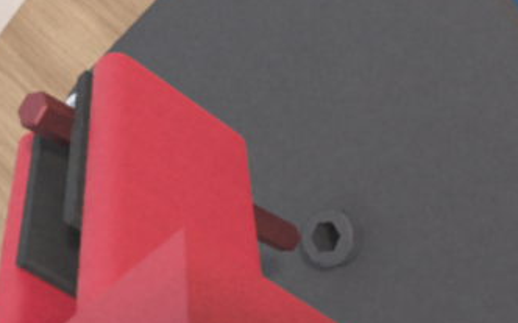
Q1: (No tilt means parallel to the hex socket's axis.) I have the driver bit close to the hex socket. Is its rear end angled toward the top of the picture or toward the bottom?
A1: Top
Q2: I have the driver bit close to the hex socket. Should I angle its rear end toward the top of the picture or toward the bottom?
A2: Bottom
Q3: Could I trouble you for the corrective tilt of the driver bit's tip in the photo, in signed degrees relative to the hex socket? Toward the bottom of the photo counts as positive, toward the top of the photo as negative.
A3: -11.0°
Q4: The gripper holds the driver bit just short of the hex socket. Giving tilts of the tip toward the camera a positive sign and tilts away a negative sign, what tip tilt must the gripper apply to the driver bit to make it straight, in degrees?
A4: +2.1°
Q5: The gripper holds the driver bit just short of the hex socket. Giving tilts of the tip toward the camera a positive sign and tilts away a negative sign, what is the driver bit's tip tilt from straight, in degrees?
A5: -2.1°
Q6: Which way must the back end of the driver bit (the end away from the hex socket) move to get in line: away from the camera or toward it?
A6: Away from the camera
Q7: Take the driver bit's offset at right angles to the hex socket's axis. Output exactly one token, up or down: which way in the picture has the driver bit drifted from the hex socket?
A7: down
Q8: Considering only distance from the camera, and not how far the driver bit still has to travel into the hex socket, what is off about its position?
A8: It is too close to the camera
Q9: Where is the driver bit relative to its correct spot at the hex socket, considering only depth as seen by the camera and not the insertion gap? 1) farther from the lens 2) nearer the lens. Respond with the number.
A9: 2
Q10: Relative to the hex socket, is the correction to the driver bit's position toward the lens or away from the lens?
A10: Away from the lens
